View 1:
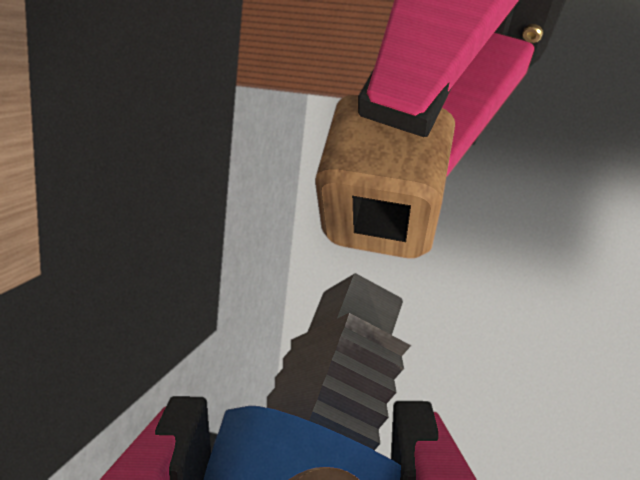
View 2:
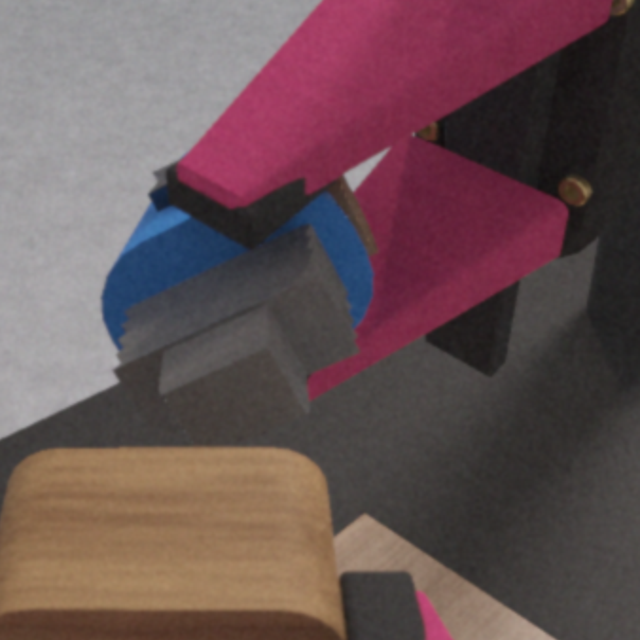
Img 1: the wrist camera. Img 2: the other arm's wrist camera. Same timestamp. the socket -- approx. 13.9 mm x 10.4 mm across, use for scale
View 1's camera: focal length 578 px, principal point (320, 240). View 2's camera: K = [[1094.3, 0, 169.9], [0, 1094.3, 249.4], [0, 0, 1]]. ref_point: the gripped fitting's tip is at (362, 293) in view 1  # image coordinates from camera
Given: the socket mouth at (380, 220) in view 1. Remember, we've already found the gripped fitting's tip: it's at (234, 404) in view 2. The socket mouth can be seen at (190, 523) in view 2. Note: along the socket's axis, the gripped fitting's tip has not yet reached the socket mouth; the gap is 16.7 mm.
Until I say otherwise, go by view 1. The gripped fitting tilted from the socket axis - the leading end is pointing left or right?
right

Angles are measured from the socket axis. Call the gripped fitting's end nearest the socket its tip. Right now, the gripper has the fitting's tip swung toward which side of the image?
Right

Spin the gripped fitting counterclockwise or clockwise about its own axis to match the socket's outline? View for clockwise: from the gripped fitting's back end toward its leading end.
counterclockwise

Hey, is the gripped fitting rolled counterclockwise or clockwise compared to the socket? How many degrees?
27 degrees clockwise

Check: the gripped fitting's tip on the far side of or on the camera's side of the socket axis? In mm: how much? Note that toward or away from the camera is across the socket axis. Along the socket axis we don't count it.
4.1 mm to the camera's side

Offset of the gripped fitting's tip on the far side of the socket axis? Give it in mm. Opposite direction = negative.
-4.1

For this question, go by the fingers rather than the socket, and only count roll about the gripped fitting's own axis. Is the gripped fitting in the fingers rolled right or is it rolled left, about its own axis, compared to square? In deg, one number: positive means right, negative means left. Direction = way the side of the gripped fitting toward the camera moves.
+25

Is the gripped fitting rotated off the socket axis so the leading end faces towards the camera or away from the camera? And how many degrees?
0 degrees

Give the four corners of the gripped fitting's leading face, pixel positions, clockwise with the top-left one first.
(326, 290), (355, 272), (402, 298), (368, 312)

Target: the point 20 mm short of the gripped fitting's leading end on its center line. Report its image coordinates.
(319, 409)

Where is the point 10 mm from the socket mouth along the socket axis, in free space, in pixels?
(369, 268)

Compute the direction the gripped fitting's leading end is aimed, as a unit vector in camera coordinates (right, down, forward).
[0.35, -0.83, 0.43]

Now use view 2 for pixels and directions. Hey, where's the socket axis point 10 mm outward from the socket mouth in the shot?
(192, 448)

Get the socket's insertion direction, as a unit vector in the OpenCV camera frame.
[-0.04, 0.51, -0.86]

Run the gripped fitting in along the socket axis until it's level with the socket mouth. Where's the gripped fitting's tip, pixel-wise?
(236, 523)

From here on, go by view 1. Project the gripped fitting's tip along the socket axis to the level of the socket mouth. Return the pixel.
(381, 208)

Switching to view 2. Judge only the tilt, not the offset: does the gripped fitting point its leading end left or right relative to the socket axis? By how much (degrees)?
1 degree left

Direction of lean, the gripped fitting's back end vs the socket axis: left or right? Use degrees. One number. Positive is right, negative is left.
+1
